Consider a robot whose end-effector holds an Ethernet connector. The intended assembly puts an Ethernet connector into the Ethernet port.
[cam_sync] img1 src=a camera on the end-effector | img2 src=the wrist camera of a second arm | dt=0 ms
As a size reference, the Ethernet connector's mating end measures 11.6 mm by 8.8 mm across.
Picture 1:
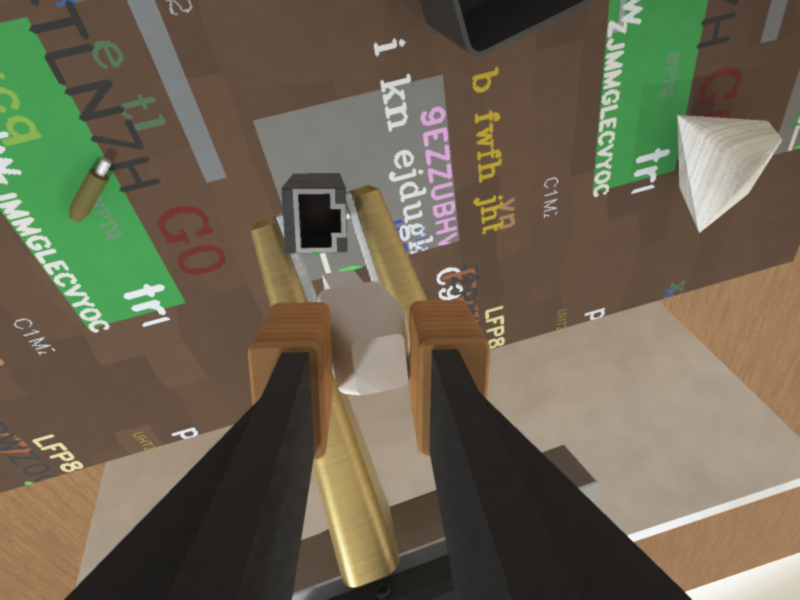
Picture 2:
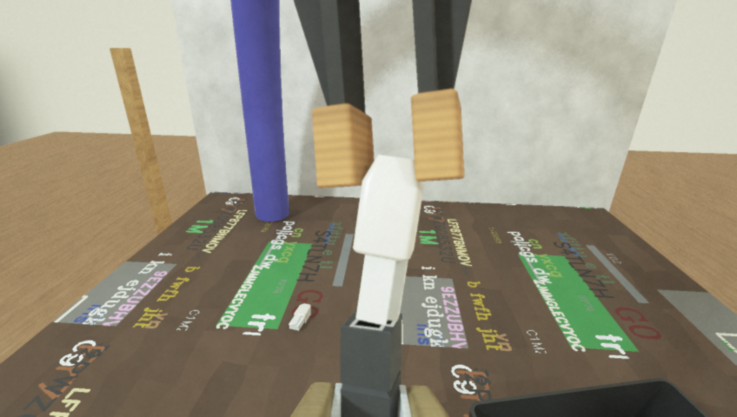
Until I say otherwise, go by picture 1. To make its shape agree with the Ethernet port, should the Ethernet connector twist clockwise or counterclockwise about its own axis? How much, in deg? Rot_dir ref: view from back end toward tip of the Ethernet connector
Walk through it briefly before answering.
Across its tip, its midline runs from [320, 300] to [360, 293]
Matched to the Ethernet port, that would run from [320, 298] to [361, 295]
So it's rolled about 6° counterclockwise
So: clockwise, 6°
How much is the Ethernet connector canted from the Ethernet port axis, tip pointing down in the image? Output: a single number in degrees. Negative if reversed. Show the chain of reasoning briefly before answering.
Tip at [340, 297]
30 mm back along its center line: [371, 349]
If it were straight, that would be at [346, 352]
The difference has a component of 1.0 px up in the image
At about 5.71 px/mm, that's 1.0 / 5.71 = 0.2 mm
Its back end leans asin(0.2 / 30) = 0° that way
So: 0
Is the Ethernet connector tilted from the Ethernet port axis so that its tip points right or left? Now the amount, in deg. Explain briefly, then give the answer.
Tip at [340, 297]
30 mm back along its center line: [371, 349]
If it were straight, that would be at [346, 352]
The difference has a component of 24.9 px right
At about 6.2 px/mm, that's 24.9 / 6.2 = 4.0 mm
Its back end leans asin(4.0 / 30) = 8° that way, so its tip points left
So: left, 8°
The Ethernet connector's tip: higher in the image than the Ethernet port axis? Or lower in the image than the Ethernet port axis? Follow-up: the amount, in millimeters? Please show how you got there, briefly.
Tip at [340, 297], Ethernet port at [315, 221]
Gap along the axis ≈ 7.6 mm
Pushed straight in, it lands at [339, 287]
Its miss has a component of 66.6 px down in the image
Scale that way ≈ 4.37 px/mm
Offset = 66.6 / 4.37 = 15.2 mm
So: lower, 15.2 mm
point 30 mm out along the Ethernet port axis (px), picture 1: [312, 250]
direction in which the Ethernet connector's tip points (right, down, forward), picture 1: [-0.27, -0.29, 0.92]
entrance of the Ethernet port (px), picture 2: [372, 318]
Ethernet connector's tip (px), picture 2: [375, 313]
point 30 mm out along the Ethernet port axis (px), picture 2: [374, 212]
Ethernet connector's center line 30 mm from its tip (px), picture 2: [394, 186]
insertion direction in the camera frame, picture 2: [-0.01, 1.00, 0.08]
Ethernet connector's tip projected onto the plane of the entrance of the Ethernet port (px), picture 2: [374, 344]
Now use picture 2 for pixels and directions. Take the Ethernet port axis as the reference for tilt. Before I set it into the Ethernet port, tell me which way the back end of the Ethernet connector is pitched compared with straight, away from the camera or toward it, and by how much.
Toward the camera by 2°
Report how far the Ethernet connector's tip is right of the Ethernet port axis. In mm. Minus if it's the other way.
+0.6
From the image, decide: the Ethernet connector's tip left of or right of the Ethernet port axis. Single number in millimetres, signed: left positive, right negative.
-0.6
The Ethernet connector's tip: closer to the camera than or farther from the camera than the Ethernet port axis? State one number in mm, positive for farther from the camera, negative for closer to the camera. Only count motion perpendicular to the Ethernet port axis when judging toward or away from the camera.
-16.0
